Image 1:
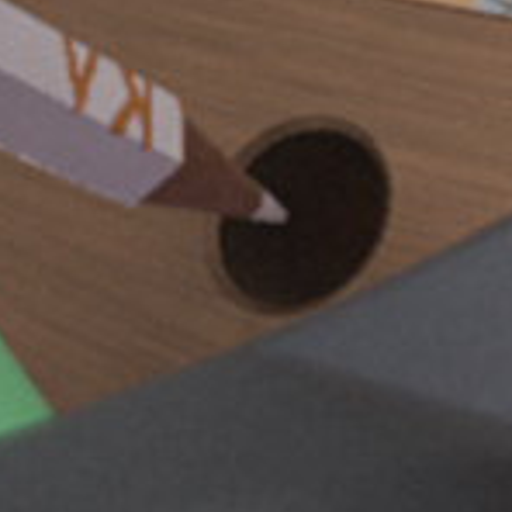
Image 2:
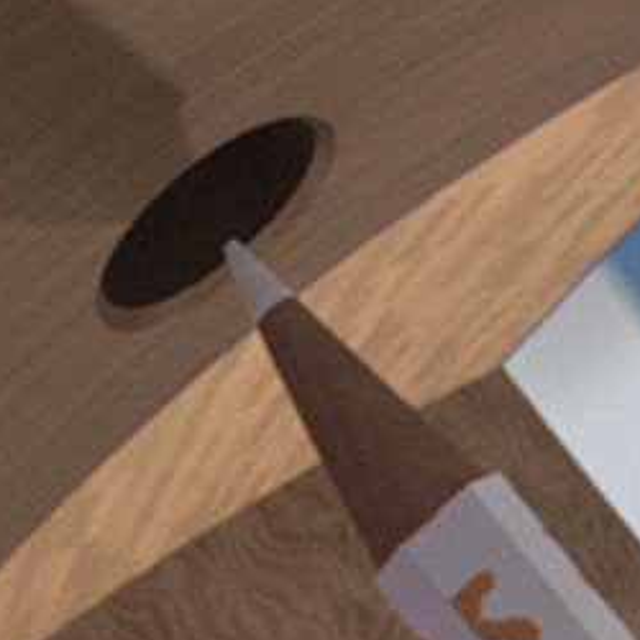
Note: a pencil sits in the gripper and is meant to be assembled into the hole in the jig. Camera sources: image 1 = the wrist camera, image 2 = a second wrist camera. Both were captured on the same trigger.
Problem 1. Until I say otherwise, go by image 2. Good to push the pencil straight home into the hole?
Yes. It's lined up and straight, so slide it straight in.
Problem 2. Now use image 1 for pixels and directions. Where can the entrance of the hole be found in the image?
(294, 214)
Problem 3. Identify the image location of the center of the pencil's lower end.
(281, 216)
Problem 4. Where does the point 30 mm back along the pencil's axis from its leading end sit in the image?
(80, 118)
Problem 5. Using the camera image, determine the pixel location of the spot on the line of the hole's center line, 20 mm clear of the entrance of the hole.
(171, 155)
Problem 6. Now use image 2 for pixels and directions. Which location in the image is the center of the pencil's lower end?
(229, 245)
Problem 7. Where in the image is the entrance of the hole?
(217, 226)
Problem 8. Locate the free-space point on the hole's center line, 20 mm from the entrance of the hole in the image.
(388, 464)
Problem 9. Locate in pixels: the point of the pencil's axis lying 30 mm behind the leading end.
(508, 614)
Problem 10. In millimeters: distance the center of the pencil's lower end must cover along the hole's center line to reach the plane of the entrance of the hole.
2.0 mm
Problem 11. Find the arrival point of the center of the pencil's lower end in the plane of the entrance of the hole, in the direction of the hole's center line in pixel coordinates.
(214, 223)
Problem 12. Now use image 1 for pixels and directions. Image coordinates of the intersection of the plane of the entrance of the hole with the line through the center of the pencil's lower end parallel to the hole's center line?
(292, 221)
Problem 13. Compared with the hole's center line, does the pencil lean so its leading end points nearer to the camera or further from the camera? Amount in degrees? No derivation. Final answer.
0 deg
